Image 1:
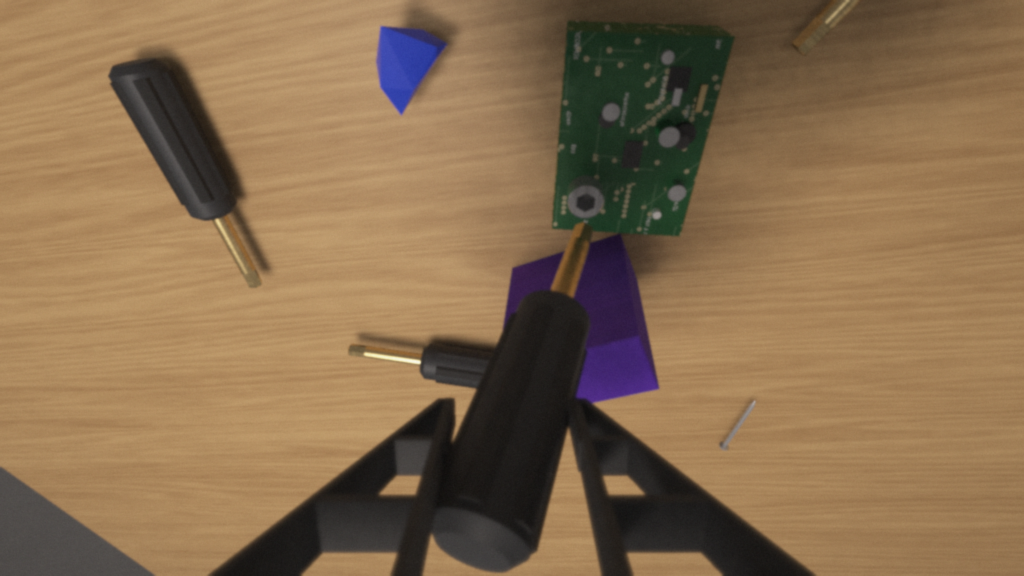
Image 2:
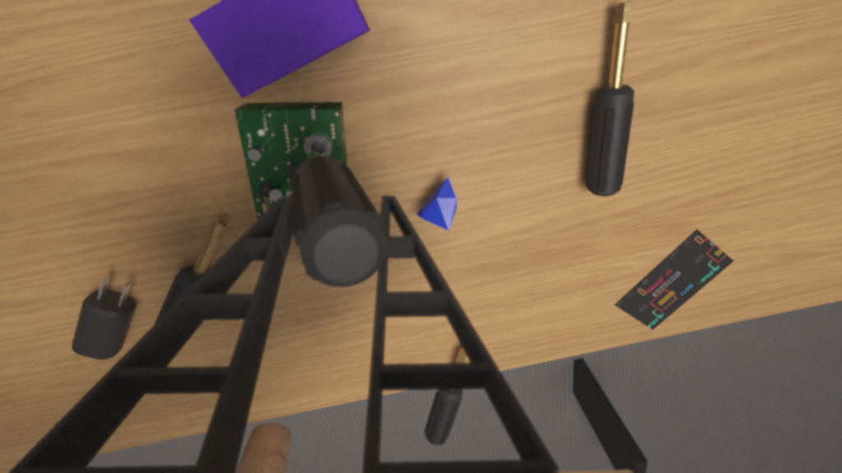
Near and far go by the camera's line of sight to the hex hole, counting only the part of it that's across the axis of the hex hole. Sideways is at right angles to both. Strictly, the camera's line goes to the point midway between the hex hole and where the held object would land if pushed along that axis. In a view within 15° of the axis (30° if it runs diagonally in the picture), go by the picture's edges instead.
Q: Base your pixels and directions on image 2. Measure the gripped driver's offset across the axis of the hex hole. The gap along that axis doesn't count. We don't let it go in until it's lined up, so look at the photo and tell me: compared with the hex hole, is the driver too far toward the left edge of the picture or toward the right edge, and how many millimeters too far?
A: Toward the right edge, 0.7 mm
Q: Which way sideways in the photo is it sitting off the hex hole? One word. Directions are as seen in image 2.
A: right
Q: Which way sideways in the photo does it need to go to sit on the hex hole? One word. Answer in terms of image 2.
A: left
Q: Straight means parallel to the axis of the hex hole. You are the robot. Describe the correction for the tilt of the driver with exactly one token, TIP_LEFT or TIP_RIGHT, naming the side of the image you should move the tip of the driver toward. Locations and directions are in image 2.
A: TIP_RIGHT
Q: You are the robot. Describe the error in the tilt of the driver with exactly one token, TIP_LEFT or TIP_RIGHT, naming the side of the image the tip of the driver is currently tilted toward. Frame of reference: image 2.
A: TIP_LEFT
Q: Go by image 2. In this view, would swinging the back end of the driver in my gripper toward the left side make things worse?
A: No
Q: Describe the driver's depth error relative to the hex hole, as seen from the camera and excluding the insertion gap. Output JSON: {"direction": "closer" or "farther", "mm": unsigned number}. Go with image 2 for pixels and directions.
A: {"direction": "closer", "mm": 1.2}
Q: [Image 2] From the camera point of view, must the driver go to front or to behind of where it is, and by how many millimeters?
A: To behind, 1.2 mm
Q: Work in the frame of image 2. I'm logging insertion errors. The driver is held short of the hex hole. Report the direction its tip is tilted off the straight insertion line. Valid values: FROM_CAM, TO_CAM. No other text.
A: FROM_CAM
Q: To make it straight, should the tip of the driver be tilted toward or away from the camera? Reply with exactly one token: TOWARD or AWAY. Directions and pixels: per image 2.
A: TOWARD
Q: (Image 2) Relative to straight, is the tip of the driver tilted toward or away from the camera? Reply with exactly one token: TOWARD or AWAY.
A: AWAY
